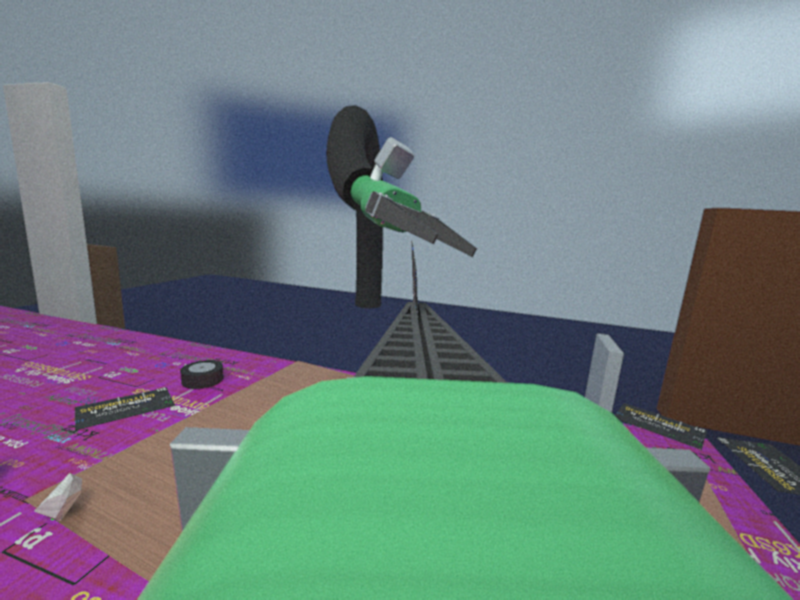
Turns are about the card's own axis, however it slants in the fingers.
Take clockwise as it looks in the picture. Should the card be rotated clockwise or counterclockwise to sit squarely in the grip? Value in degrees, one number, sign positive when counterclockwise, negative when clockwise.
-4.8
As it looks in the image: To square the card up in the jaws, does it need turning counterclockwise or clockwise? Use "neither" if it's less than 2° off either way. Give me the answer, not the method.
clockwise
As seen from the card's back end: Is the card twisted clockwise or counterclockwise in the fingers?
counterclockwise
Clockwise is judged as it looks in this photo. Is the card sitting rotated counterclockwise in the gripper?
yes
